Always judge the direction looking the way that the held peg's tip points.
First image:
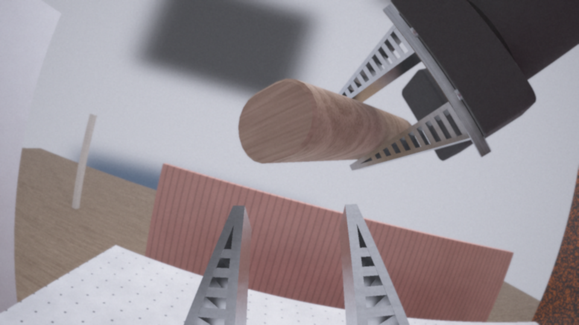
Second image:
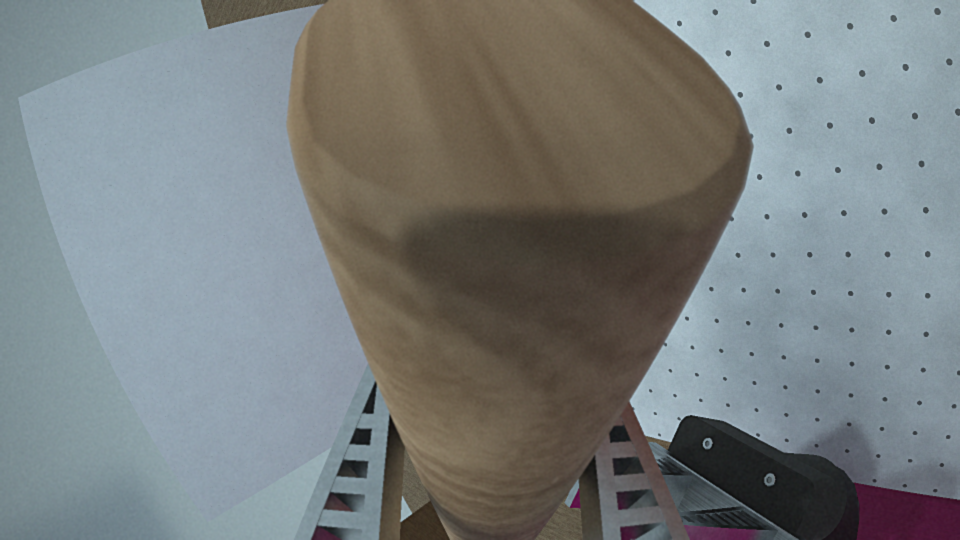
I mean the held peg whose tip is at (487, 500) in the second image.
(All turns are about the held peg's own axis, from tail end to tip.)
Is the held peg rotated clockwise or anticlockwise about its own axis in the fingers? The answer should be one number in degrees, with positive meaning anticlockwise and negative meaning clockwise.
15
